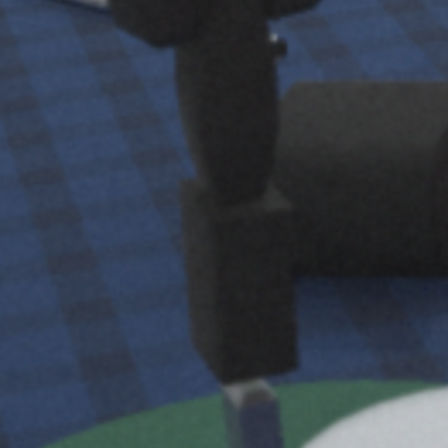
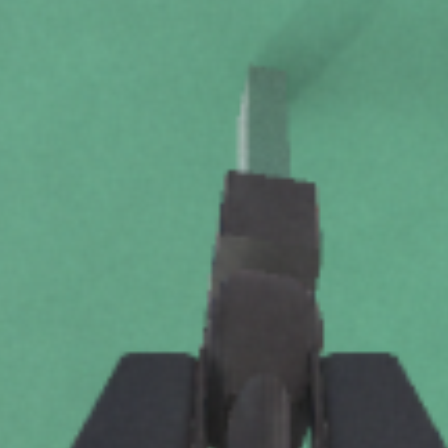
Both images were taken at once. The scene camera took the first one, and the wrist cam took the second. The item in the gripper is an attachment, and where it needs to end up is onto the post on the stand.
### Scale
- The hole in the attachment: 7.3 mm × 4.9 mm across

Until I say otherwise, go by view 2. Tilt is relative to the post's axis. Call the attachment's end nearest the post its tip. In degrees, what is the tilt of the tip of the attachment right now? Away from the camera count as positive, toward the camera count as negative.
+5.5°
